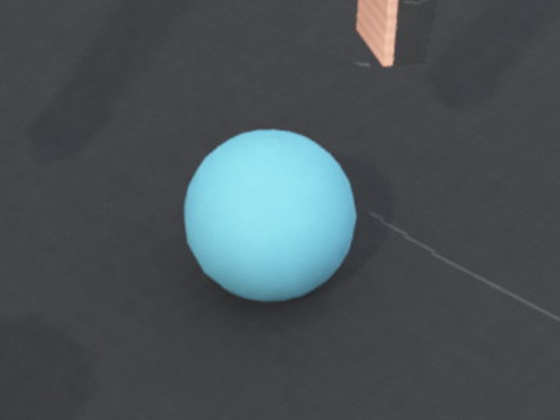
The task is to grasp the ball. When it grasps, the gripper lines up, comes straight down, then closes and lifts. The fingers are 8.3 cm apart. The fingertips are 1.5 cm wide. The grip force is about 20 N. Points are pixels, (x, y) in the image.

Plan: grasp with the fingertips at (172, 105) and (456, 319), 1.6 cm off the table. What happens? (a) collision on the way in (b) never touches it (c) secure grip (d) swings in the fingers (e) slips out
c
